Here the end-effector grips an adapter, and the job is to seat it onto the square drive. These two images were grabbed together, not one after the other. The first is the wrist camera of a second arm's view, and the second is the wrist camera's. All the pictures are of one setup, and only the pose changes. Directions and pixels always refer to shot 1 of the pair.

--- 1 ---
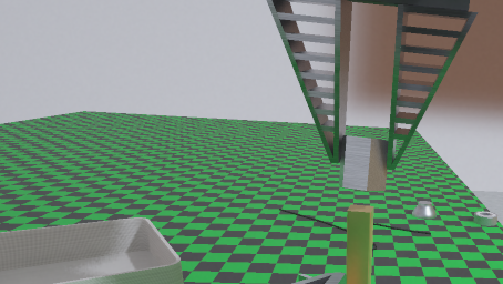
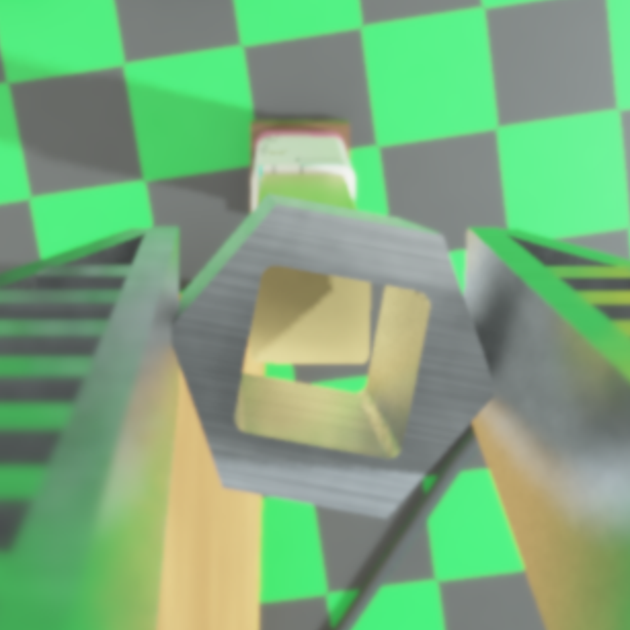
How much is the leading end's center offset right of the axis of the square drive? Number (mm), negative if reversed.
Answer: 0
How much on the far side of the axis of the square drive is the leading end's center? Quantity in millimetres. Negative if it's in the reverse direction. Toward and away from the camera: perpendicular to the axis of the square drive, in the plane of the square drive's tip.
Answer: 2
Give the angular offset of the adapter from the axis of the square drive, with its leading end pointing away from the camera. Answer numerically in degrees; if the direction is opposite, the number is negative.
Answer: -8
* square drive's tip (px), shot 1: x=360, y=208

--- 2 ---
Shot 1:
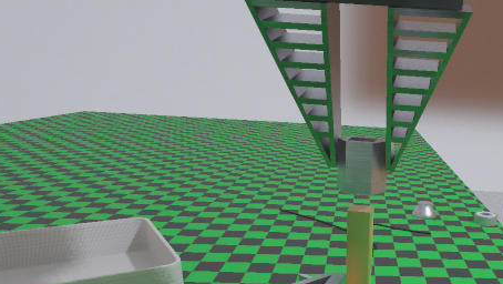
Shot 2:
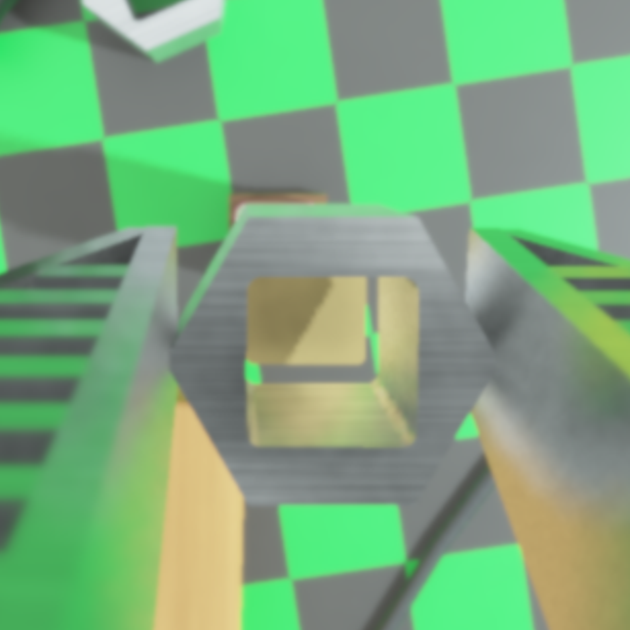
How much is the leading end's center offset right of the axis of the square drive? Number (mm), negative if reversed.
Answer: 0
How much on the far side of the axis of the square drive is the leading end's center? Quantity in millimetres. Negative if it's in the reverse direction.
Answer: 0
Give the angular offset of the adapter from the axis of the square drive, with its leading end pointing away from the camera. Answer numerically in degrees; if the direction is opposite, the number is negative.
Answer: 0
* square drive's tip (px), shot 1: x=360, y=208
